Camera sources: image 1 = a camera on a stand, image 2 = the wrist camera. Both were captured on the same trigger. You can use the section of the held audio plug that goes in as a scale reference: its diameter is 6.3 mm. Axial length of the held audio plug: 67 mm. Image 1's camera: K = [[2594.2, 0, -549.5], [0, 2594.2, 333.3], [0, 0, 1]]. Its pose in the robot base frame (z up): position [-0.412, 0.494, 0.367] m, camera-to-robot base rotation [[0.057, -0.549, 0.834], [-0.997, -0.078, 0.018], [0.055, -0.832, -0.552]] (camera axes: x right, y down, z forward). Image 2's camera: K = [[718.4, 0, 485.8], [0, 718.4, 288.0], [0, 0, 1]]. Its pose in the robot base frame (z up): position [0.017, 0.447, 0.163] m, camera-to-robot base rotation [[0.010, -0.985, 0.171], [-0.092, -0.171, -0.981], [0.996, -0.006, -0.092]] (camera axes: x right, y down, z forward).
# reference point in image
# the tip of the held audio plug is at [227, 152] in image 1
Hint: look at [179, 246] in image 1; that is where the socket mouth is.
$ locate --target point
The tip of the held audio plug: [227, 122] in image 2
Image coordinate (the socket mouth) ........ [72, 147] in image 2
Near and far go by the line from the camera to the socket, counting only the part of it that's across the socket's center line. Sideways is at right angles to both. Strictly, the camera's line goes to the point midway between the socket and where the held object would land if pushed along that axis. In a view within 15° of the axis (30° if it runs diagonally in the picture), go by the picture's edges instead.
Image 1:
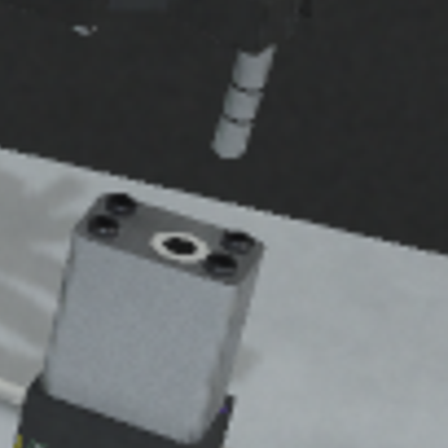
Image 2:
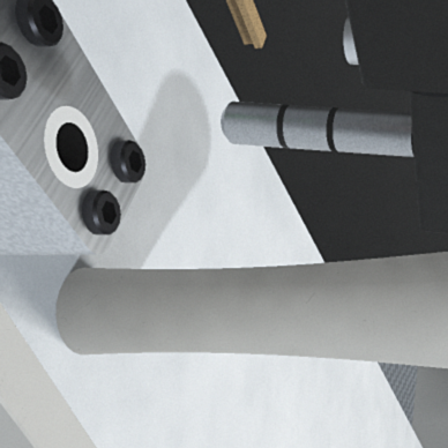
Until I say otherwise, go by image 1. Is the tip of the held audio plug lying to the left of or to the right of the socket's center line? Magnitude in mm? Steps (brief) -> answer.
Tip at [227, 152], socket at [179, 246]
Gap along the axis ≈ 19.6 mm
Pushed straight in, it lands at [206, 233]
Its miss has a component of 23.0 px to the right
Scale that way ≈ 4.98 px/mm
Offset = 23.0 / 4.98 = 4.6 mm
Answer: 4.6 mm right
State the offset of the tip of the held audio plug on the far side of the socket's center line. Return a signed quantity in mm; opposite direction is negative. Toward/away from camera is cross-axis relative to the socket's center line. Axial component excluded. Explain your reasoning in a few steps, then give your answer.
Image 1: tip at [227, 152], socket at [179, 246]
Image 2: tip at [227, 122], socket at [72, 147]
Let g be the gap along the axis, d the offset away from image 1's camera, and s the offset to the right in image 1
s ≈ 4.6 mm
In image 1 it looks 20.8 mm out along the axis: 0.87 g + 0.49 d = 20.8
In image 2 it looks -3.1 mm across the axis (down is positive): -0.78 d + 0.63 s = -3.1
Solving: g = 19.6 mm, d = 7.7 mm
Answer: +7.7
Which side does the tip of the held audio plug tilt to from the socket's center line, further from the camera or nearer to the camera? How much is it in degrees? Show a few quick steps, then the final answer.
If it were straight, the held audio plug would be seen about 63° from end-on
It's seen about 58° from end-on
Its back end leans 63 - 58 = 5° nearer to the camera, so its tip points further from the camera
Answer: 5° further
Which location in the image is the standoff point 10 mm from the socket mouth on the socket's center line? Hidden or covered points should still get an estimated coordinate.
[190, 205]
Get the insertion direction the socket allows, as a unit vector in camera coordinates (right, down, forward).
[-0.06, 0.83, 0.55]
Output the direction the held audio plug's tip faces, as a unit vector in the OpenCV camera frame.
[-0.05, 0.77, 0.63]
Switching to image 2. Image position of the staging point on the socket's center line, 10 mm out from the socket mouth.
[138, 145]
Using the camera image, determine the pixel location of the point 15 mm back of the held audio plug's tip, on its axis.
[323, 128]
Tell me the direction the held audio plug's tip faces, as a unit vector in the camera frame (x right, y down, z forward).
[-0.99, -0.09, 0.11]
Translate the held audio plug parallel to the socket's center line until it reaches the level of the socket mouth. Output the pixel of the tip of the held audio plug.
[105, 125]
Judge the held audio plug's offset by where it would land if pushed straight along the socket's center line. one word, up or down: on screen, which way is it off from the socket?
up
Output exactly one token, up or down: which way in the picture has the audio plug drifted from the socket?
up
